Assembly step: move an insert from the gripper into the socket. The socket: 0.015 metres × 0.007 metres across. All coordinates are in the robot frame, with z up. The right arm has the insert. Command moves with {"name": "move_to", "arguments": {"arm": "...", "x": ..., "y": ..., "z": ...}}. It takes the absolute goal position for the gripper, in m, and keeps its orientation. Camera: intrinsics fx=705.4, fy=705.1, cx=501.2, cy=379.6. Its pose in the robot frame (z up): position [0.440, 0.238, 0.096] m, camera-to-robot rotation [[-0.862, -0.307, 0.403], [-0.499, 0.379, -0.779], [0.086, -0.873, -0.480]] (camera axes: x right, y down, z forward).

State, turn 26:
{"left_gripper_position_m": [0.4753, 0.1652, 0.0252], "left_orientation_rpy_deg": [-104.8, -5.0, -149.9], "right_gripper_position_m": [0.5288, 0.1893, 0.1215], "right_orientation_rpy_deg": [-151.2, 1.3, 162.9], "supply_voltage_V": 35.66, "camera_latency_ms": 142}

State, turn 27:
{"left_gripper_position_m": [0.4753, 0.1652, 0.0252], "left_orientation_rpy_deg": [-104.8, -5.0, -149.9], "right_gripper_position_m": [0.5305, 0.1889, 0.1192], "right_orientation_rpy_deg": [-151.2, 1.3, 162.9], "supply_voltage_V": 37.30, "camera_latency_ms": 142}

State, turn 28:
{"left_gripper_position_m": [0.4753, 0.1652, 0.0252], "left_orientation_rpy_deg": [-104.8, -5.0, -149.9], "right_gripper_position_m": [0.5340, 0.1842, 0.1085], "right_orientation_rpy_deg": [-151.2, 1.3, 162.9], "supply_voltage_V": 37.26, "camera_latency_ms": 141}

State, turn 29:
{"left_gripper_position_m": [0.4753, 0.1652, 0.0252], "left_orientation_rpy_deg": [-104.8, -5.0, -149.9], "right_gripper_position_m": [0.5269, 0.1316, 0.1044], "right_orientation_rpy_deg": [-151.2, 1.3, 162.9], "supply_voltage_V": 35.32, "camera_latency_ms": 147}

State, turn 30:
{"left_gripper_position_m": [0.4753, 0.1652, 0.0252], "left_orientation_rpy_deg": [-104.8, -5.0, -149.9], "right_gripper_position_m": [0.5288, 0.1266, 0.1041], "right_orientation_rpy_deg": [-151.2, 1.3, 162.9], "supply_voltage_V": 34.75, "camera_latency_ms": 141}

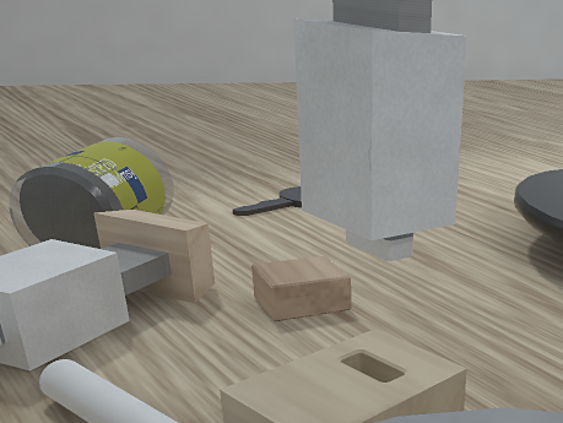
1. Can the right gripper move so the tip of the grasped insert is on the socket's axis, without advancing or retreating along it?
{"name": "move_to", "arguments": {"arm": "right", "x": 0.5310, "y": 0.1260, "z": 0.1041}}
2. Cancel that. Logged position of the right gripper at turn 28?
[0.5340, 0.1842, 0.1085]
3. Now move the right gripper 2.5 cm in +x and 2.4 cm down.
{"name": "move_to", "arguments": {"arm": "right", "x": 0.5538, "y": 0.1266, "z": 0.0801}}
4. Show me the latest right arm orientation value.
[-151.2, 1.3, 162.9]
